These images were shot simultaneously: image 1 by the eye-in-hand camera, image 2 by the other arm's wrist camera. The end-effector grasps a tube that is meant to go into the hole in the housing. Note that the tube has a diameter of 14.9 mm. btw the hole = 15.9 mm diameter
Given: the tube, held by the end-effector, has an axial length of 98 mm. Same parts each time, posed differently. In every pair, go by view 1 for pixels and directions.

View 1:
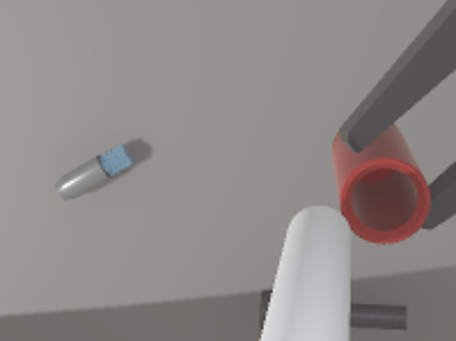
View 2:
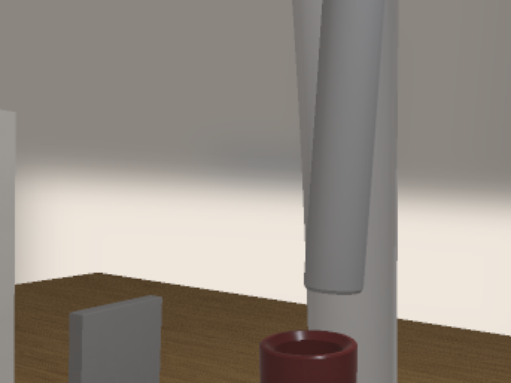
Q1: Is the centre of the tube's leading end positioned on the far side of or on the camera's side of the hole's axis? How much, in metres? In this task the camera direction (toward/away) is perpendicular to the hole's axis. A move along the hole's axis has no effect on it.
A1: far side, 0.002 m
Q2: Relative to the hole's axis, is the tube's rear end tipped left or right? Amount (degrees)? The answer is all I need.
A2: left, 3°
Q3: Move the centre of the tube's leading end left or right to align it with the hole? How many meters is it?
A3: right, 0.017 m
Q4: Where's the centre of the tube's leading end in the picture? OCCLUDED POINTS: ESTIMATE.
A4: (319, 235)
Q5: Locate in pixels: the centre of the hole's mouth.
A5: (385, 202)

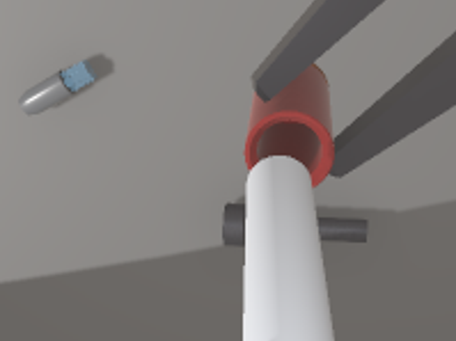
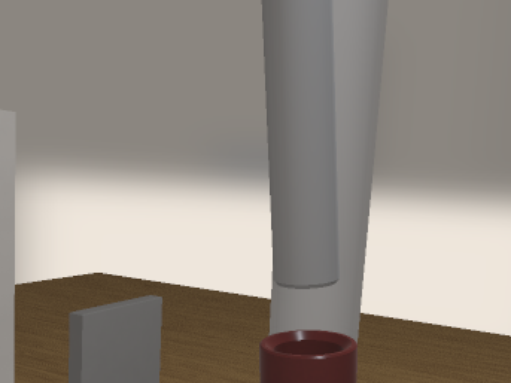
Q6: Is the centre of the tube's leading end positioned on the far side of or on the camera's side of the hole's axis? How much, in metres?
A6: far side, 0.002 m
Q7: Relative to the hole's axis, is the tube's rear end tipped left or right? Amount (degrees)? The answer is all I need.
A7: right, 3°
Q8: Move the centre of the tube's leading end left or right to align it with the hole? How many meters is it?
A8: right, 0.002 m
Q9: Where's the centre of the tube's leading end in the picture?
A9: (279, 183)
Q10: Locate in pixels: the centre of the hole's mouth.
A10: (289, 154)

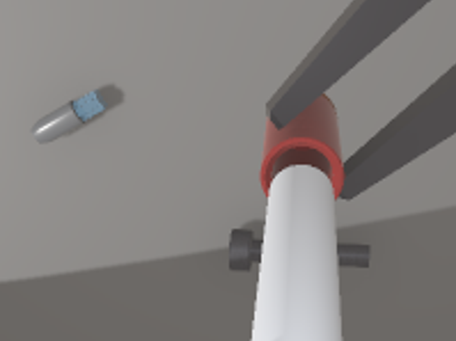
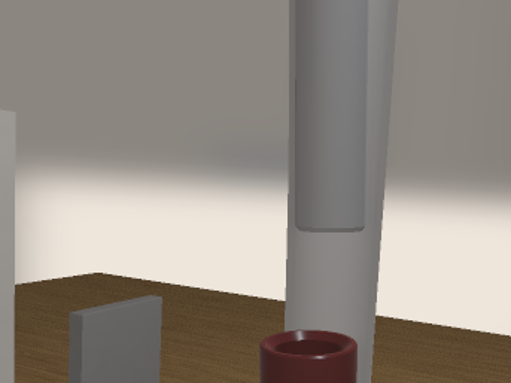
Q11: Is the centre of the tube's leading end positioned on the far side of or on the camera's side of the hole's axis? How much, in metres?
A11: camera's side, 0.006 m
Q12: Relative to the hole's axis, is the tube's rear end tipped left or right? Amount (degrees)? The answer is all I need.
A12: left, 1°
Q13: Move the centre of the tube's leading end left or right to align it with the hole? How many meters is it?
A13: 0.000 m
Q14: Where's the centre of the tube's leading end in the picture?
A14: (301, 193)
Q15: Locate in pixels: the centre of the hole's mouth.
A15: (302, 177)
